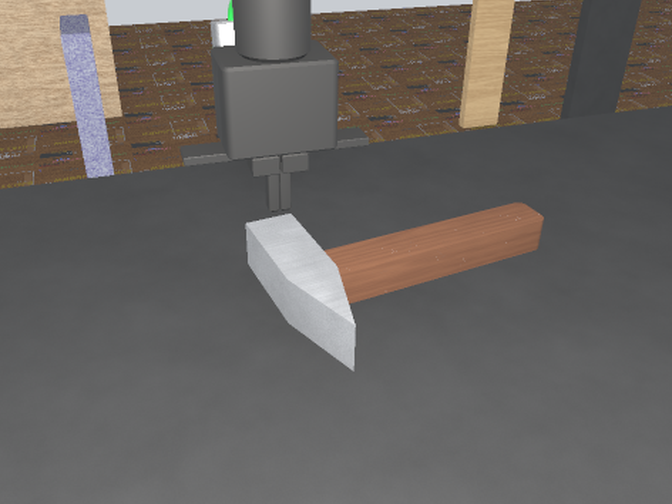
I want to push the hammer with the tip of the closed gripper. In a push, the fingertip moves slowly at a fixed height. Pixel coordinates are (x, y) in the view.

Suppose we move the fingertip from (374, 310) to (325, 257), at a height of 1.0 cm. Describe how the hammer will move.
It slides, and turns counterclockwise by about 40° (seen from above).
